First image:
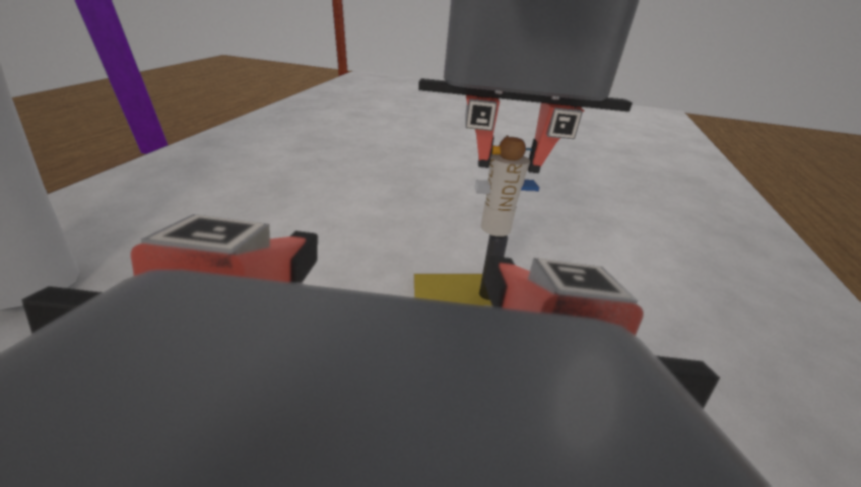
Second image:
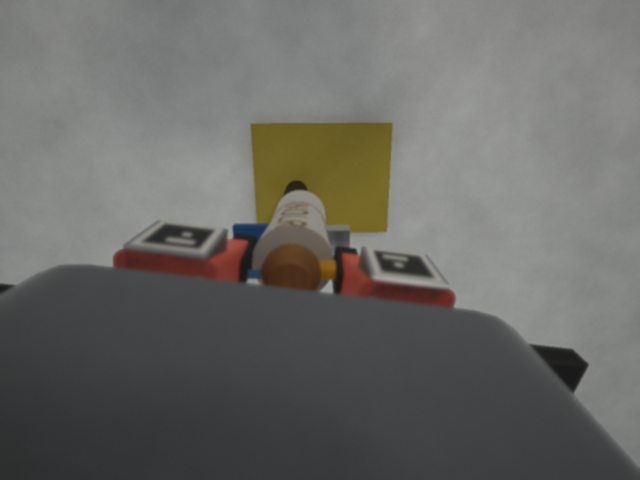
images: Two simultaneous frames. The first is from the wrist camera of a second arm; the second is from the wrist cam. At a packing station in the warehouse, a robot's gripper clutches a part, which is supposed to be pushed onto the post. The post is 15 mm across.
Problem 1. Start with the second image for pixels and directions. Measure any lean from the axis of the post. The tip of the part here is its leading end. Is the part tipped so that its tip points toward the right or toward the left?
Its tip points toward the right.

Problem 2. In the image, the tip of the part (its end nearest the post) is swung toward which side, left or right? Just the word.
right

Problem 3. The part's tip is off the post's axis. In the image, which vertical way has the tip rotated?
Up

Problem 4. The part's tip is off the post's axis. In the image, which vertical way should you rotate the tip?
Down

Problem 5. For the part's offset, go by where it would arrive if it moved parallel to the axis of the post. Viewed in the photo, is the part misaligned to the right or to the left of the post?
Right
